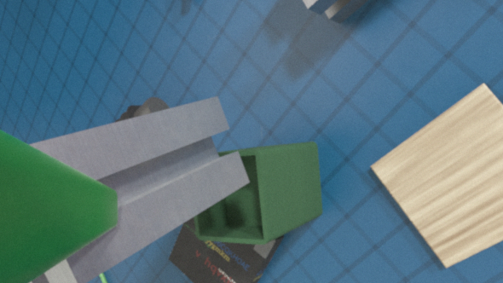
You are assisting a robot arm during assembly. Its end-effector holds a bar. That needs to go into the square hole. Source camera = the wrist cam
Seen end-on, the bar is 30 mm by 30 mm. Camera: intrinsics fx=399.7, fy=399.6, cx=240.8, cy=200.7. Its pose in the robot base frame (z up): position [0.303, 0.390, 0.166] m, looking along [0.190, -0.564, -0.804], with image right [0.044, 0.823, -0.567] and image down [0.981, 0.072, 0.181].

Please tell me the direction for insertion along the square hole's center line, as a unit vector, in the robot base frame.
[0.00, 0.00, -1.00]
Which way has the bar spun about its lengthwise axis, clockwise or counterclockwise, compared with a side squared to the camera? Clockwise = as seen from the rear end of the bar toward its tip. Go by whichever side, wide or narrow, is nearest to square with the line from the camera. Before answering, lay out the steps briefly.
Across its tip, its midline runs from [185, 110] to [216, 190]
Square to the camera, that would run from [184, 111] to [218, 190]
So it's rolled about 3° clockwise
=> clockwise
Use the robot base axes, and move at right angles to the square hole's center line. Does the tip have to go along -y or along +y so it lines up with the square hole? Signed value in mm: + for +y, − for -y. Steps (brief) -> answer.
Move toward the bottom of the picture ≈ 18.4 mm, along [0.98, 0.20, 0.00]
Move to the far side ≈ 1.0 mm, along [0.20, -0.98, 0.00]
y: 18.4 × 0.2 + 1.0 × -0.98 = 2.7 mm
=> 2.7
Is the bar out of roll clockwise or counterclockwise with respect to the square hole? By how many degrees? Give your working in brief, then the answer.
Across its tip, its midline runs from [185, 110] to [216, 190]
Matched to the square hole, that would run from [191, 108] to [210, 191]
So it's rolled about 11° counterclockwise
=> counterclockwise, 11 deg
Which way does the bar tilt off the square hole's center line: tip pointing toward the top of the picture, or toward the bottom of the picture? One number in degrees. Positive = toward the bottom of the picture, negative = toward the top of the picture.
-10
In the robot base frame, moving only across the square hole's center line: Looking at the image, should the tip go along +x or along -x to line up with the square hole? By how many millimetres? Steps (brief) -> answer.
Move toward the bottom of the picture ≈ 18.4 mm, along [0.98, 0.20, 0.00]
Move to the far side ≈ 1.0 mm, along [0.20, -0.98, 0.00]
x: 18.4 × 0.98 + 1.0 × 0.2 = 18.2 mm
=> +x, 18.2 mm
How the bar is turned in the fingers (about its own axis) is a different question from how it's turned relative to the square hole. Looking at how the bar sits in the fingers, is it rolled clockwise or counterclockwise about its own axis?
counterclockwise
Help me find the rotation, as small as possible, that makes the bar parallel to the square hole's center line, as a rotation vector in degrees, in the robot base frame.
[2, -10, 0]
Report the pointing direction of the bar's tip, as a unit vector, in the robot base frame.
[-0.17, -0.03, -0.98]
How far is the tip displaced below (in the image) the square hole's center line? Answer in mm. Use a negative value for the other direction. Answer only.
-18.4
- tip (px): [201, 151]
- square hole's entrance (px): [225, 198]
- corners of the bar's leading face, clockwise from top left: [157, 123], [217, 96], [249, 182], [187, 198]
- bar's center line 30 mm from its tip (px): [140, 177]
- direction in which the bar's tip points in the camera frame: [0.52, -0.35, 0.78]
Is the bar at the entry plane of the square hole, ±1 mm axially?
no
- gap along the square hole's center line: 9.0 mm
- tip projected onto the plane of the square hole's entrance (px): [217, 149]
